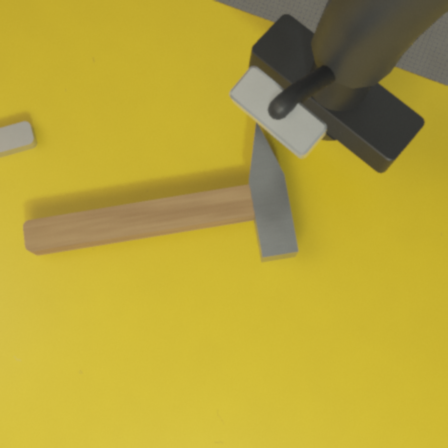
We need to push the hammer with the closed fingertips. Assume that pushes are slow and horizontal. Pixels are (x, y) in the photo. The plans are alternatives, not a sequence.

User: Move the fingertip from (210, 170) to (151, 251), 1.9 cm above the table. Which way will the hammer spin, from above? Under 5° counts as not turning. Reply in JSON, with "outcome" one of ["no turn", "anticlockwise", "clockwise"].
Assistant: {"outcome": "anticlockwise"}

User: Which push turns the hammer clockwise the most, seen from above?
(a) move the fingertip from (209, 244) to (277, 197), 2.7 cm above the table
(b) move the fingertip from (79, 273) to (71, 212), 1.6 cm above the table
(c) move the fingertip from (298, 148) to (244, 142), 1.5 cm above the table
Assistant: (b)
